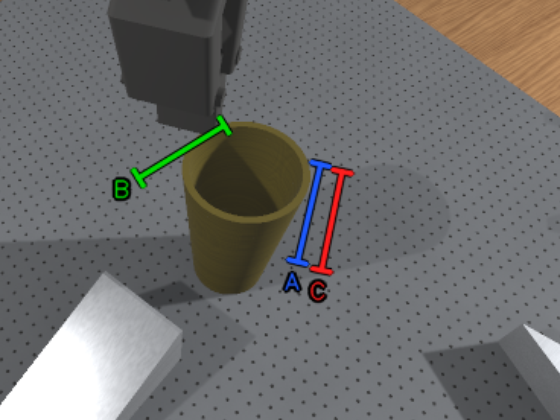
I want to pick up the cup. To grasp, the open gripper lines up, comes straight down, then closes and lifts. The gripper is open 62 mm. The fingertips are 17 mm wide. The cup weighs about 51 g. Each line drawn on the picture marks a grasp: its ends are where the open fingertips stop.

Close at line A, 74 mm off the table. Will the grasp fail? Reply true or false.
true
